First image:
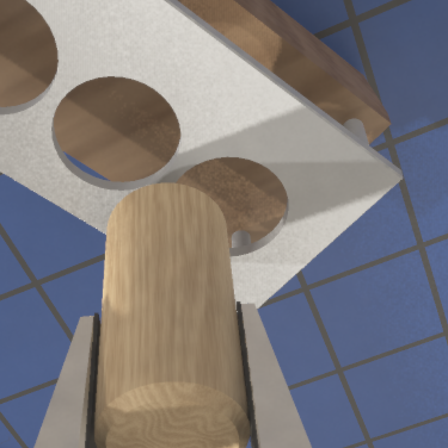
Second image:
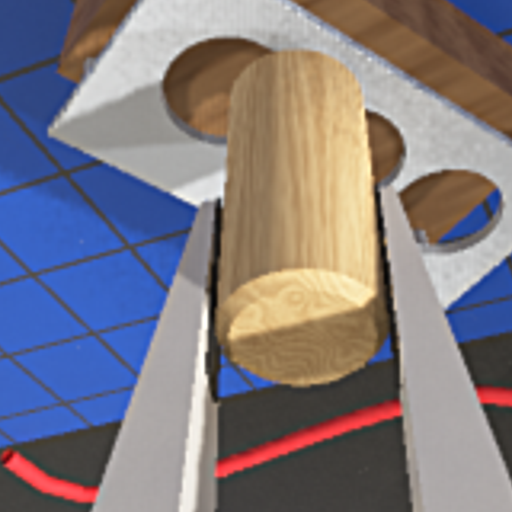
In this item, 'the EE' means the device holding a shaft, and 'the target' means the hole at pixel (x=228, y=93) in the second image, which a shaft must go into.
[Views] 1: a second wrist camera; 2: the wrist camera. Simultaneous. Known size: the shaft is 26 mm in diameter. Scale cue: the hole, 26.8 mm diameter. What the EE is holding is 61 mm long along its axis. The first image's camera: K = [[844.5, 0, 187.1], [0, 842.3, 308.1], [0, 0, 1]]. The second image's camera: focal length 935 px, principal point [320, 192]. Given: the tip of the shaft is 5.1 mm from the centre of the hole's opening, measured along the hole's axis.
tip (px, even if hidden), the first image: [166, 228]
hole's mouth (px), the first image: [227, 209]
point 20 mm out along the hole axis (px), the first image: [230, 265]
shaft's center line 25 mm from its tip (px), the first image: [168, 303]
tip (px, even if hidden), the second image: [296, 99]
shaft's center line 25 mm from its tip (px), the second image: [298, 182]
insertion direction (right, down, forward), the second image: [-0.08, -0.66, 0.75]
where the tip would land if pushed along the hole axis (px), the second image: [295, 84]
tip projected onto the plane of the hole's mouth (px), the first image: [167, 214]

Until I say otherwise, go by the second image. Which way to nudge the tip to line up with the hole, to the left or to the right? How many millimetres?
13.4 mm left

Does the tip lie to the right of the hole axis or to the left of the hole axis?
right

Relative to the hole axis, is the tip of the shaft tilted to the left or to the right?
right

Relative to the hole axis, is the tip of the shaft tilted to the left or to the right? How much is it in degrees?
3° right

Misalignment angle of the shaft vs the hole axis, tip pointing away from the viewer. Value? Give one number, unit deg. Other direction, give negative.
0

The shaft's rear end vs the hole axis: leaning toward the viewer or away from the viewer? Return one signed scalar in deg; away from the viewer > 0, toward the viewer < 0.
0

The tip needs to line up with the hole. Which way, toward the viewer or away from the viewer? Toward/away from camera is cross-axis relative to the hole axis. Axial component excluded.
away
